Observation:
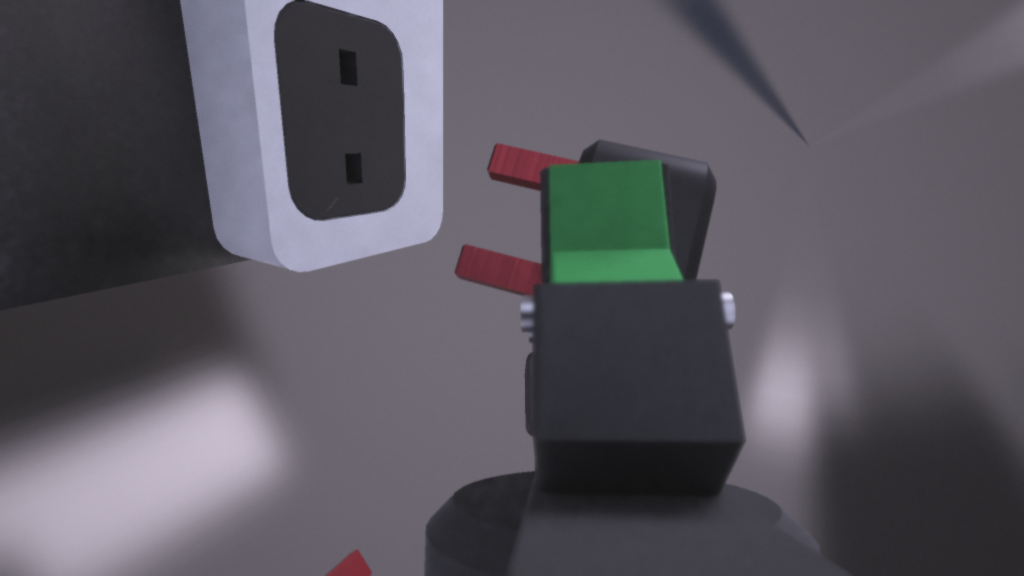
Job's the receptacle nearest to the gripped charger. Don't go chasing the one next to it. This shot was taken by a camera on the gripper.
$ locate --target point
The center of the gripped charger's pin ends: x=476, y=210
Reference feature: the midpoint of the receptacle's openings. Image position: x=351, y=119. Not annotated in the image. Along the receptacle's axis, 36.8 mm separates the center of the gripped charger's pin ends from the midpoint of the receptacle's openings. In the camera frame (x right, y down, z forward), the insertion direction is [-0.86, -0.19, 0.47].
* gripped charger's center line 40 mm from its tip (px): x=675, y=259
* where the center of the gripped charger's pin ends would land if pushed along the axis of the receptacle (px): x=348, y=192
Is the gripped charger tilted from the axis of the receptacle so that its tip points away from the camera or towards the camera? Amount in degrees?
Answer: towards, 19°
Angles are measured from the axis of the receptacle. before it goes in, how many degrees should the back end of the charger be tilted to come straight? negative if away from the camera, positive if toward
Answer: +19°
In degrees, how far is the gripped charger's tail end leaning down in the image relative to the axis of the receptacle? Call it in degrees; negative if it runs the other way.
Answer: 7
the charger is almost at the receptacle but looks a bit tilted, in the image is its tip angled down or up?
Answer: its tip is angled up.
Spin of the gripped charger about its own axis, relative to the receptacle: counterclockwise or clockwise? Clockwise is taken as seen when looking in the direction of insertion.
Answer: clockwise
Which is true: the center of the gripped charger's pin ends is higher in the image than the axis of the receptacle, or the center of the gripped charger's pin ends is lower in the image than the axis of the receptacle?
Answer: lower
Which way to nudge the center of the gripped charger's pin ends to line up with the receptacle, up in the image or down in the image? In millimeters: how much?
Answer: up, 16 mm
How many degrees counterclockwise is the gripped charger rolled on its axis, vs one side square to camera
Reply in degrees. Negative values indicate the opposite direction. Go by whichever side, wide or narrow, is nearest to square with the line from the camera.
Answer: -18
